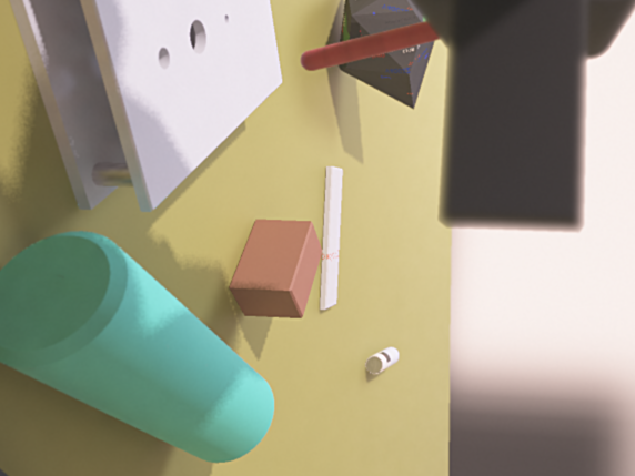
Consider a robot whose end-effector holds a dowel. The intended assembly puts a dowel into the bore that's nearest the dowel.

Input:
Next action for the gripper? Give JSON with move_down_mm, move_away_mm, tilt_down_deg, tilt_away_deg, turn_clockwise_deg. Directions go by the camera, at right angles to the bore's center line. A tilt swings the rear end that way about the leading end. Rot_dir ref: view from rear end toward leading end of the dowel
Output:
{"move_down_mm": -0.5, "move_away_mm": 0.7, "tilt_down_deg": 15, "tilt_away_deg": -3, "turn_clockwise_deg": 0}
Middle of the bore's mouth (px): [164, 58]
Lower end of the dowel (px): [301, 63]
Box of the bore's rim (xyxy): [157, 47, 170, 69]
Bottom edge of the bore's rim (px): [164, 69]
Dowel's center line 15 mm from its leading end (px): [370, 45]
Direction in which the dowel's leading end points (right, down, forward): [-0.97, 0.23, 0.07]
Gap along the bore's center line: 29.8 mm
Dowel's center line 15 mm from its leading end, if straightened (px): [372, 64]
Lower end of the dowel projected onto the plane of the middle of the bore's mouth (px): [162, 60]
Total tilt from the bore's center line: 15 degrees
